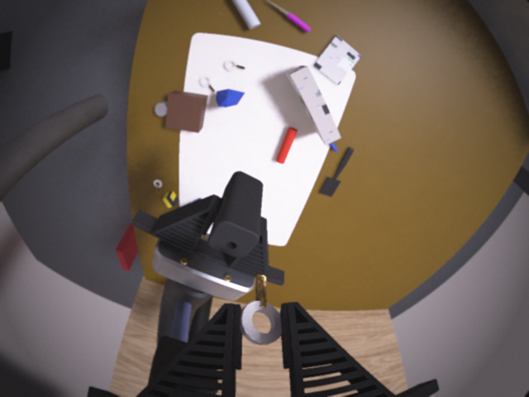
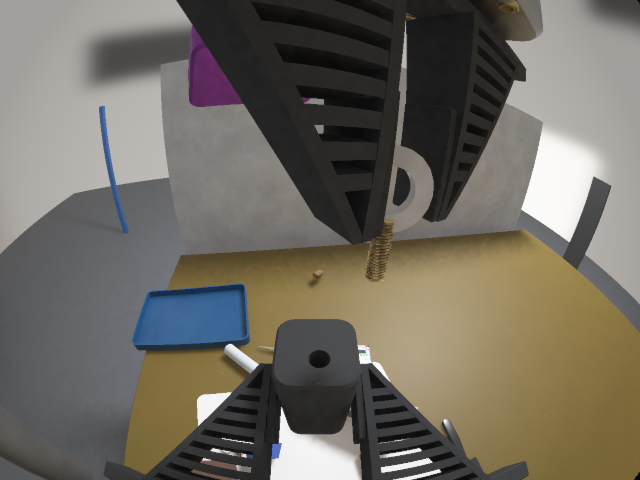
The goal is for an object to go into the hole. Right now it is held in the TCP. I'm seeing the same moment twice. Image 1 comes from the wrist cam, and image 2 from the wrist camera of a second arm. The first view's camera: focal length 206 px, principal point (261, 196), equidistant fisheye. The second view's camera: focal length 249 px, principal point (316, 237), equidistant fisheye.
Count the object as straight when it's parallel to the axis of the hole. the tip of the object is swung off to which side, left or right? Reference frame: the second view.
left
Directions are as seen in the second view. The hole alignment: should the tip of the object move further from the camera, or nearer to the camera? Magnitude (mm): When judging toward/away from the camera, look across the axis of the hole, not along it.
nearer, 12 mm
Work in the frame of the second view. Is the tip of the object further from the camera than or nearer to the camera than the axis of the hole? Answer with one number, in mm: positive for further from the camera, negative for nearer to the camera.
12
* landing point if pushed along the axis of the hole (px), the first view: (262, 244)
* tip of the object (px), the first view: (260, 277)
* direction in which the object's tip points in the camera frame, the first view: [-0.02, -0.57, 0.82]
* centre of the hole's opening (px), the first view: (231, 245)
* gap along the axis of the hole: 20 mm
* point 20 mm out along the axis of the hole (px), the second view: (320, 308)
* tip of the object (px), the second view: (373, 276)
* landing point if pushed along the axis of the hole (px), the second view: (363, 328)
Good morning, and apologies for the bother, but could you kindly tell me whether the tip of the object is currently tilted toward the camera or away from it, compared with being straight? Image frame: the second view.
Toward
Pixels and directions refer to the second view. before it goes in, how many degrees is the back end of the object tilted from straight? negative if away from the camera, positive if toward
-4°
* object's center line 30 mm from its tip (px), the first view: (262, 342)
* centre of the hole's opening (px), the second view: (319, 358)
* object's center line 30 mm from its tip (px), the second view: (395, 149)
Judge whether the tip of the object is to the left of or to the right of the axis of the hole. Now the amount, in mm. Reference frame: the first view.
right, 16 mm
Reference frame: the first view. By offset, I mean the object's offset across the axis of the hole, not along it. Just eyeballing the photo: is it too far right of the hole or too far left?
It's too far right.
